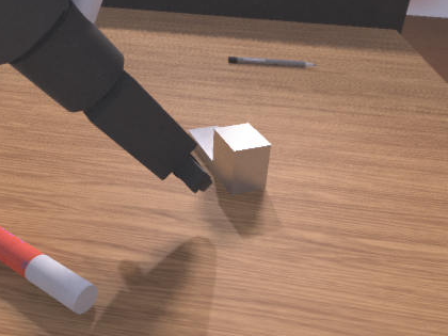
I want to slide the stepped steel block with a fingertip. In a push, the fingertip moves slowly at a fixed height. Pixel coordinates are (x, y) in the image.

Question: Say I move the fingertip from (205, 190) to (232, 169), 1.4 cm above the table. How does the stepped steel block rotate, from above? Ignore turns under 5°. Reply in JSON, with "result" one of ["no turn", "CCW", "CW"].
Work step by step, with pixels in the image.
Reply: In the image, it goes mostly right.
The center of mass is at (232, 154).
The push's line passes below the center of mass.
Pushing right, below the center of mass, turns it counterclockwise.
Answer: {"result": "CCW"}
